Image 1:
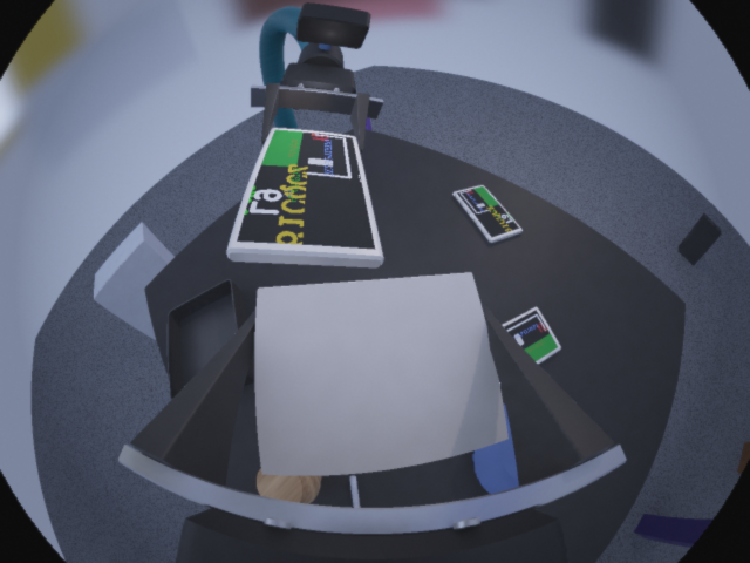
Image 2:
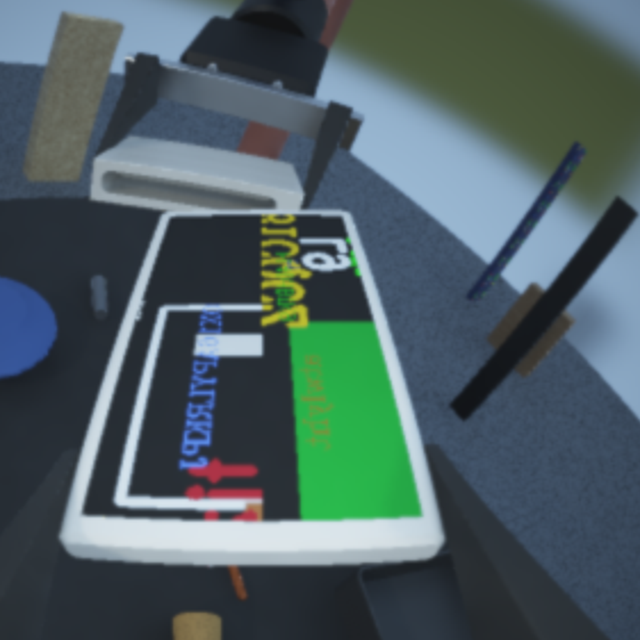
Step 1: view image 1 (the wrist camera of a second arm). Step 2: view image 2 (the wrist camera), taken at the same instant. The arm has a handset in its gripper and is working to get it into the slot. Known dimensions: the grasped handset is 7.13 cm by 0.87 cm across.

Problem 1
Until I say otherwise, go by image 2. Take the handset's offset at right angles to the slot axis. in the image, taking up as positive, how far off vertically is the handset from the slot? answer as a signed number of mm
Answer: -6 mm
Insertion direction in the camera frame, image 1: [0.11, 0.88, -0.45]

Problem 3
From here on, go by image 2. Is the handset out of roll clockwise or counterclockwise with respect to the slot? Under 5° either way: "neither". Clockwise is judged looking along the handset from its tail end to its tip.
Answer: Counterclockwise

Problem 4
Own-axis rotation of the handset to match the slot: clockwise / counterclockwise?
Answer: Clockwise
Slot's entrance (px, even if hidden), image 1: (373, 288)
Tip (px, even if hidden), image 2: (256, 219)
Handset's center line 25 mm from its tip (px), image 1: (307, 221)
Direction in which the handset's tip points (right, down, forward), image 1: [0.14, 0.80, -0.58]
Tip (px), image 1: (305, 260)
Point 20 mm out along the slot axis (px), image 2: (181, 206)
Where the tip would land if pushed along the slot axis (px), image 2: (256, 207)
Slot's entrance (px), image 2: (188, 193)
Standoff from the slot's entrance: 16 mm
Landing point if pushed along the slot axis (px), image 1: (305, 294)
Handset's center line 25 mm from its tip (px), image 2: (255, 250)

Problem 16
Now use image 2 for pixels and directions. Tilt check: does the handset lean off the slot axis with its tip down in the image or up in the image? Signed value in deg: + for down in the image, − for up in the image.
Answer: -9

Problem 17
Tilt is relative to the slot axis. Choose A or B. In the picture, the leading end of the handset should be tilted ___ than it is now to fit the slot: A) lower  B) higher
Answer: A

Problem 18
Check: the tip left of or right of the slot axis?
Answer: Right

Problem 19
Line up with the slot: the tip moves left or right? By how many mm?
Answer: 27 mm left
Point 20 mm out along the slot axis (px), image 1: (368, 247)

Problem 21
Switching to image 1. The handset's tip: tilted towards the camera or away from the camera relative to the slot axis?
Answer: Towards

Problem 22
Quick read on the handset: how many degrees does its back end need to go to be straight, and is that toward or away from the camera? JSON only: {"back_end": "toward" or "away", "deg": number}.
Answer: {"back_end": "toward", "deg": 9}
